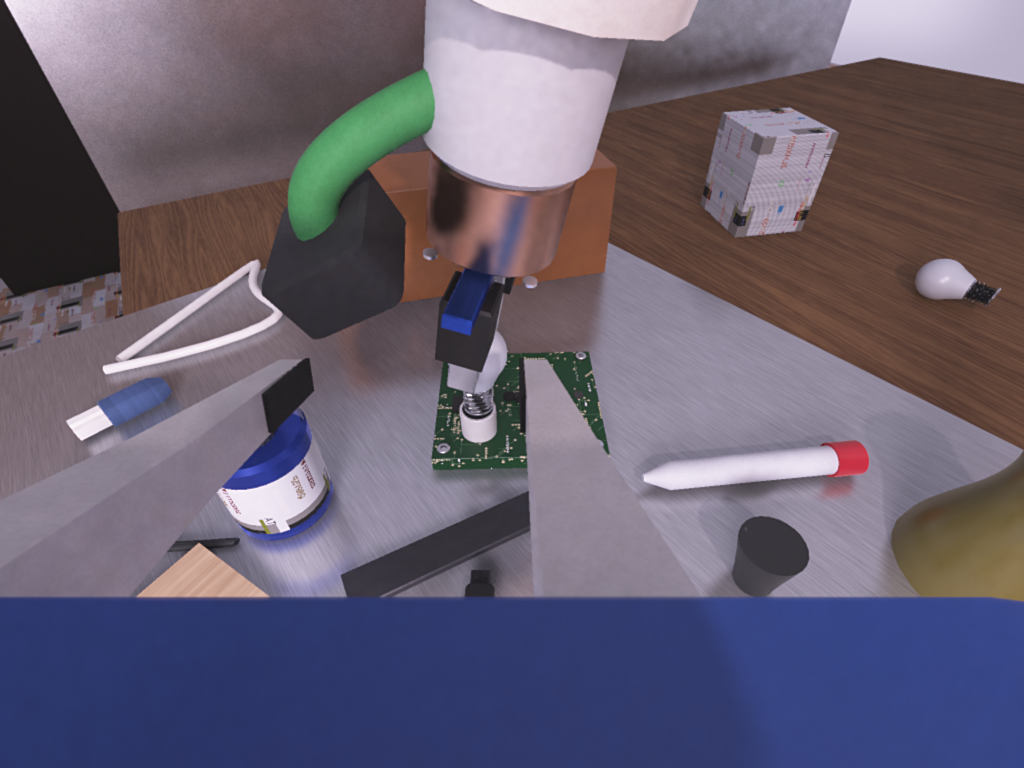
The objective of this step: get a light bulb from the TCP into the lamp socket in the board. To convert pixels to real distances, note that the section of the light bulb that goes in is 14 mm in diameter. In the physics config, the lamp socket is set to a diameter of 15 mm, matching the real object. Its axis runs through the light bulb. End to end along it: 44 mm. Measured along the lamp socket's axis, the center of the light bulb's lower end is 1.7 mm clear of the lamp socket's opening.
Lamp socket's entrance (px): (477, 408)
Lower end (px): (478, 407)
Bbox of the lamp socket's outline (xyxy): [462, 397, 493, 419]
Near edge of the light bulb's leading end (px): (479, 416)
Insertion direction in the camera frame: [0.02, 0.74, 0.68]
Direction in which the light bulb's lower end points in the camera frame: [-0.01, 0.80, 0.60]
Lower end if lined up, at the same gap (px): (477, 405)
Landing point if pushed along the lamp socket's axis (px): (478, 409)

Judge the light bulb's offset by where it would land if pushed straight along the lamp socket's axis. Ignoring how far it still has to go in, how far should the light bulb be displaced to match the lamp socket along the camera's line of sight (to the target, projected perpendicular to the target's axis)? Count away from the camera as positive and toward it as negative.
+1 mm

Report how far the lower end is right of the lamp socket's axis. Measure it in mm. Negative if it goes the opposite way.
0

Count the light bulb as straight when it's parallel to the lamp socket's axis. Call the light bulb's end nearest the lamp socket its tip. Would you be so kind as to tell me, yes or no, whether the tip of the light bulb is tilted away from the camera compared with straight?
No
